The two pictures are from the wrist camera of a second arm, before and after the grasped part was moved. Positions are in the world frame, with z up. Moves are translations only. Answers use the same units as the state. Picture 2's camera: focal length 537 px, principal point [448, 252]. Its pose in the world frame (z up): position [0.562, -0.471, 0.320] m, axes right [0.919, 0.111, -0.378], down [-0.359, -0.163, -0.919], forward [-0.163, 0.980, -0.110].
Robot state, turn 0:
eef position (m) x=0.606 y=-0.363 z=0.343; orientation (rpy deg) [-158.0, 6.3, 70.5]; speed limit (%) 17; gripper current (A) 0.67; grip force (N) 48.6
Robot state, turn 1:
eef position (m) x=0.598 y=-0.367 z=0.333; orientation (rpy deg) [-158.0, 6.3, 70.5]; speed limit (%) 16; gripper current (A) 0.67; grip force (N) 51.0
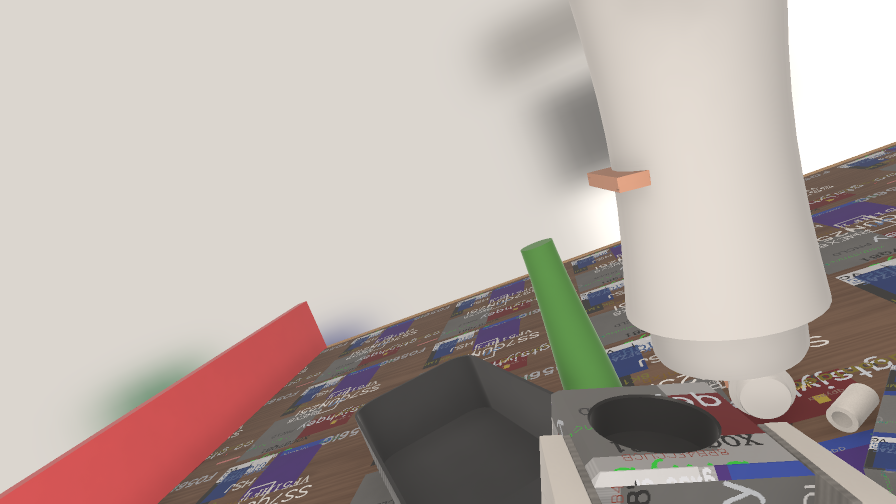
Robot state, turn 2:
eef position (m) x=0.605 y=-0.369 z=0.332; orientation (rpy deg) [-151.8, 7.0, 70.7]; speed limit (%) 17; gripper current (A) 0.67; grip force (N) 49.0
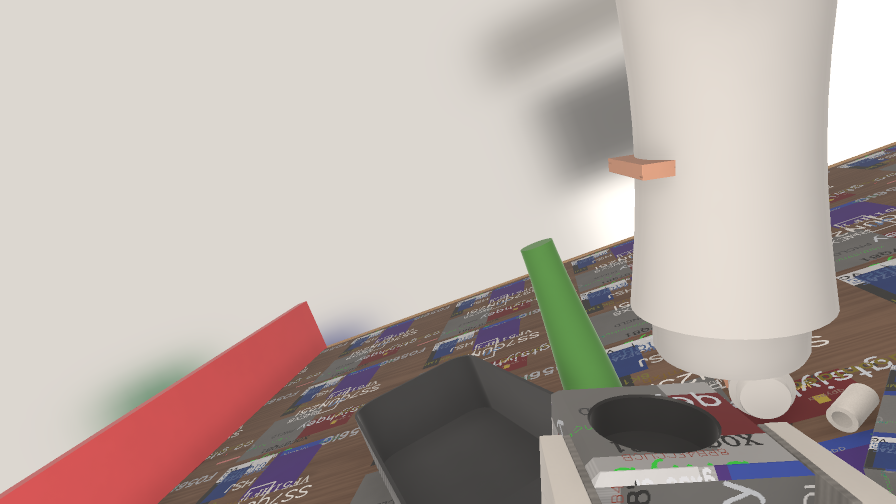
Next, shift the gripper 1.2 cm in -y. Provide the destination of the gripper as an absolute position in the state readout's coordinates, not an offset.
x=0.605 y=-0.381 z=0.332
